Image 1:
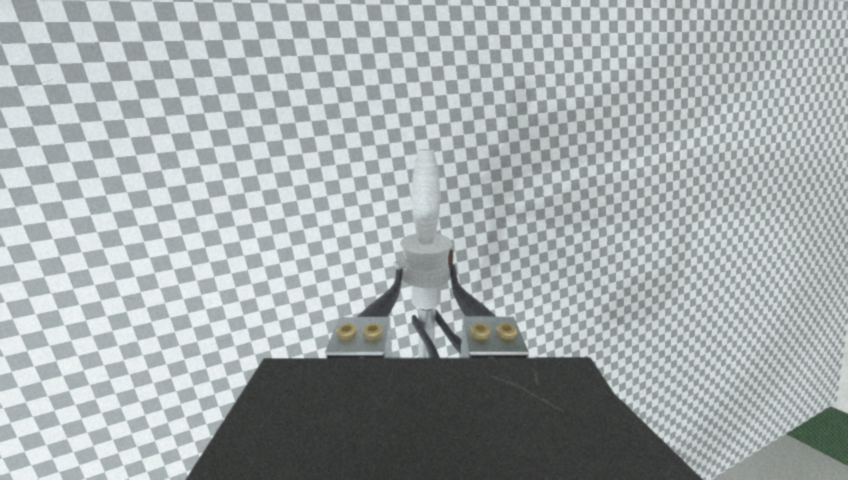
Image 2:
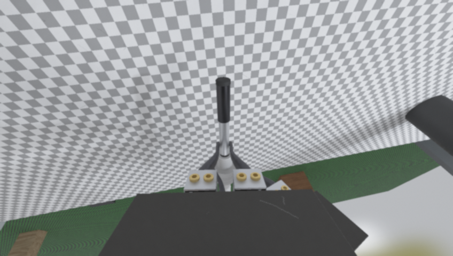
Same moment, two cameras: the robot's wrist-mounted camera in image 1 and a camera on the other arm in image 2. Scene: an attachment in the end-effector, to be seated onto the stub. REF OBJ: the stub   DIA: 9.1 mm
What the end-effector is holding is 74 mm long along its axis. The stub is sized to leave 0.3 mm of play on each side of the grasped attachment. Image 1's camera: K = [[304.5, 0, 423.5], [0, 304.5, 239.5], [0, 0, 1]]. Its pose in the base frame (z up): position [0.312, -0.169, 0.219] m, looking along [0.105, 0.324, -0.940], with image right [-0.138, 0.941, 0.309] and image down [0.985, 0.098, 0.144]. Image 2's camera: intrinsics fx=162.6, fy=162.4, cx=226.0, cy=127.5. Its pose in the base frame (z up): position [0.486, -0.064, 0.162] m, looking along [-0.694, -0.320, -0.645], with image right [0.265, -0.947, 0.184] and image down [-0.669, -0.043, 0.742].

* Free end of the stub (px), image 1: (426, 305)
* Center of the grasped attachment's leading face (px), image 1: (426, 300)
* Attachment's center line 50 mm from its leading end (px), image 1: (426, 206)
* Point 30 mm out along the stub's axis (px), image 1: (426, 252)
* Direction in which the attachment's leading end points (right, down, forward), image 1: [0.00, 0.92, 0.40]
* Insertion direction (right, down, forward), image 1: [0.01, 0.92, 0.40]
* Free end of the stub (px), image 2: (224, 152)
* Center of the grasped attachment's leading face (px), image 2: (224, 153)
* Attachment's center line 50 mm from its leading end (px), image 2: (225, 185)
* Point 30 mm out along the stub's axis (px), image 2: (224, 172)
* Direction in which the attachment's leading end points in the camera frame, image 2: [-0.01, -0.82, -0.57]
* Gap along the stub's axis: 3 mm
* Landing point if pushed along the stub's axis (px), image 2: (224, 151)
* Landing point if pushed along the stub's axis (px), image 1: (426, 305)
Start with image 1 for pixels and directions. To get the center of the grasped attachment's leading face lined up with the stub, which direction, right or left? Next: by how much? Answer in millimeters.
0 mm
